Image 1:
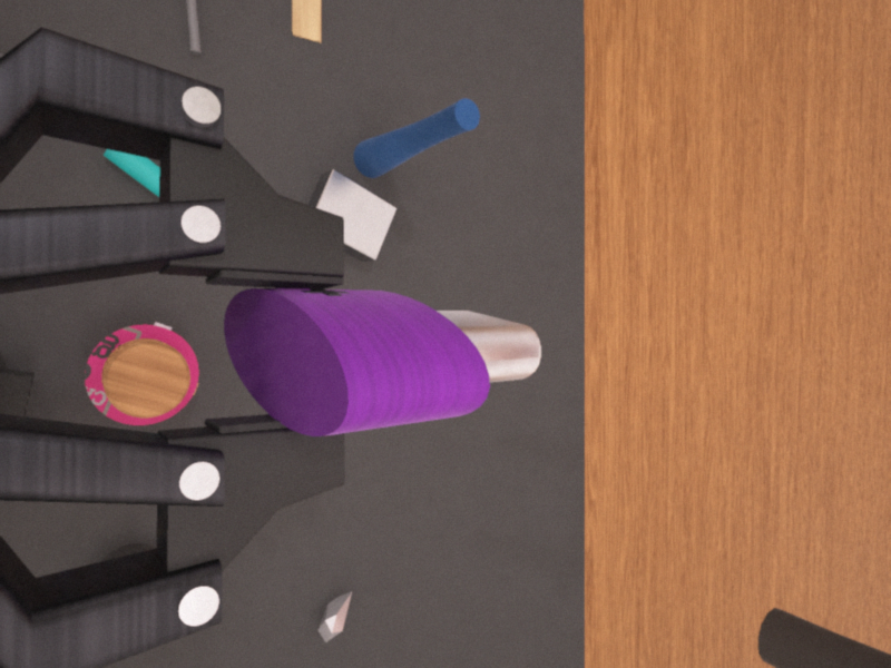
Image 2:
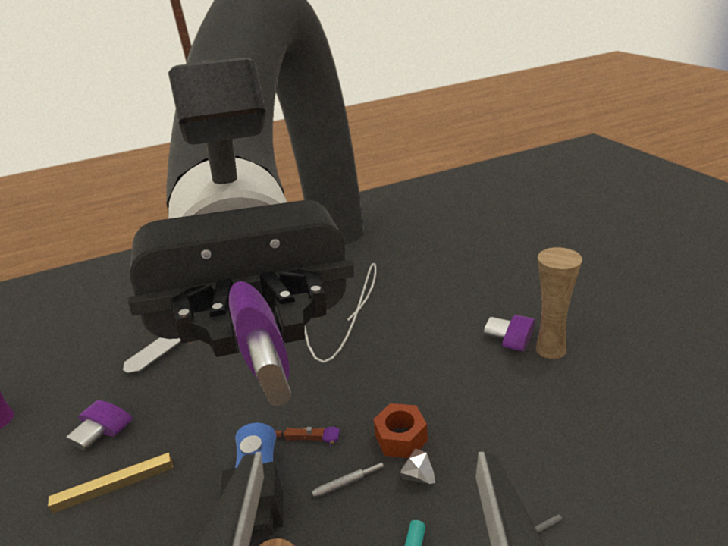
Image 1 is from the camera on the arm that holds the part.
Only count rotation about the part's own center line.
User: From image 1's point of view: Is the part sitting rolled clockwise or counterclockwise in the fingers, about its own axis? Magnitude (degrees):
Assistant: clockwise, 12.2°
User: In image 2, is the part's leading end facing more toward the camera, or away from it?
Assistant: toward
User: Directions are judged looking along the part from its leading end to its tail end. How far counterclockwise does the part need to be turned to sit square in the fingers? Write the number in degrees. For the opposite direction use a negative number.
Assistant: -12.2
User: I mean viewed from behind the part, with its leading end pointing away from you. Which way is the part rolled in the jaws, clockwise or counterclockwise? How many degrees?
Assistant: clockwise, 12.2°
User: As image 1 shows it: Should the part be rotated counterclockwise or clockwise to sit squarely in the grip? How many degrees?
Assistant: counterclockwise, 12.2°
